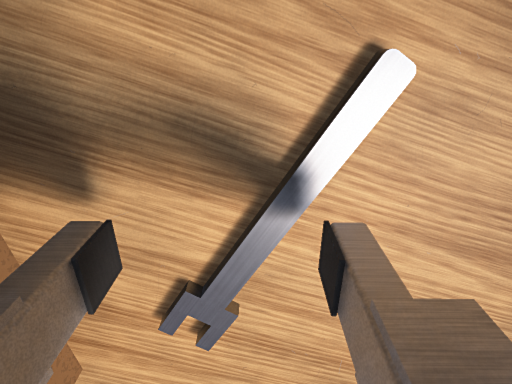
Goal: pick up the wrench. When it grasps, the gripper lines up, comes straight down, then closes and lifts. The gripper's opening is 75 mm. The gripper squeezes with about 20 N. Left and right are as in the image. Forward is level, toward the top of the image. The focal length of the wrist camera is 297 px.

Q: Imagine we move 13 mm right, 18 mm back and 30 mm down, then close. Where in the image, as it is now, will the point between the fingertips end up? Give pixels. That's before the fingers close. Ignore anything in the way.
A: (255, 239)

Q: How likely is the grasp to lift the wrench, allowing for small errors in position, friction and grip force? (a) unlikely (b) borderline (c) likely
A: c

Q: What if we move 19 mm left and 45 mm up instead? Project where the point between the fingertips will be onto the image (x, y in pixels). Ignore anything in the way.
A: (114, 358)

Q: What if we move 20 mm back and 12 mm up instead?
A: (217, 310)

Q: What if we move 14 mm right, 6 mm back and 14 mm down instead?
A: (257, 238)

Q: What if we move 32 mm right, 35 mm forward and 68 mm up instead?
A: (416, 339)
